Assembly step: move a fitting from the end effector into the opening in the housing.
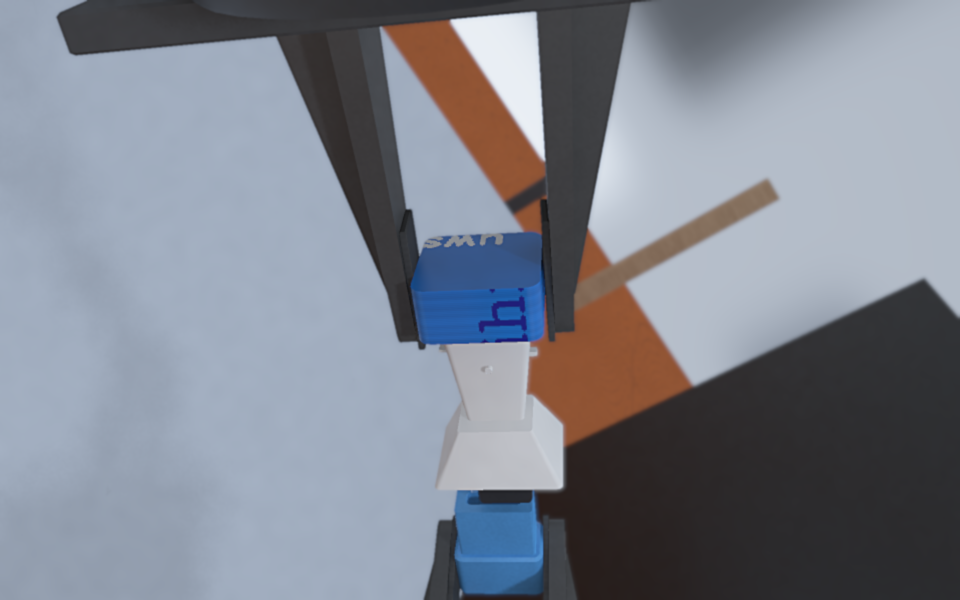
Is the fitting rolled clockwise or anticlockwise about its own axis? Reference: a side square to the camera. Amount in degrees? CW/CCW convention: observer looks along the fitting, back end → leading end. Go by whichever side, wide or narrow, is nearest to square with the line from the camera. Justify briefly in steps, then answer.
Across its leading end, its midline runs from (480, 497) to (531, 497)
Square to the camera, that would run from (480, 500) to (531, 494)
So it's rolled about 8° clockwise
So: 8° clockwise
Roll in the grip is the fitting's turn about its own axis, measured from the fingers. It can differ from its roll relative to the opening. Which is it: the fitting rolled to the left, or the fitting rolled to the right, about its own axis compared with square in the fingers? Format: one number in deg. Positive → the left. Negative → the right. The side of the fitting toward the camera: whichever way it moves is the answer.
3
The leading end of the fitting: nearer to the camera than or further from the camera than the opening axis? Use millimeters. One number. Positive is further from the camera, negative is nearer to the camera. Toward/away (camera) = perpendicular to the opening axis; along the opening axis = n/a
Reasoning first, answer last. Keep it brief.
Leading end at (506, 497), opening at (494, 497)
Gap along the axis ≈ 1.8 mm
Pushed straight in, it lands at (506, 503)
Its miss has a component of 7.5 px nearer to the camera
Scale that way ≈ 3.39 px/mm
Offset = 7.5 / 3.39 = 2.2 mm
So: -2.2
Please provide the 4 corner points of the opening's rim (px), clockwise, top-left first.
(468, 491), (521, 490), (520, 503), (466, 503)
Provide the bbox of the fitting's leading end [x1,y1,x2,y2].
[480, 491, 531, 503]
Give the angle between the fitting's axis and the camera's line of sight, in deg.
44
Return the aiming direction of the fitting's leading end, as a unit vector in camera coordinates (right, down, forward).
[0.10, 0.85, 0.53]
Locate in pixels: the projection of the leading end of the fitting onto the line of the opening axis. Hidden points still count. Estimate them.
(493, 491)
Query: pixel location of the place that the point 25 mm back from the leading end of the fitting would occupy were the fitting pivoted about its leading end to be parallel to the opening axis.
(496, 408)
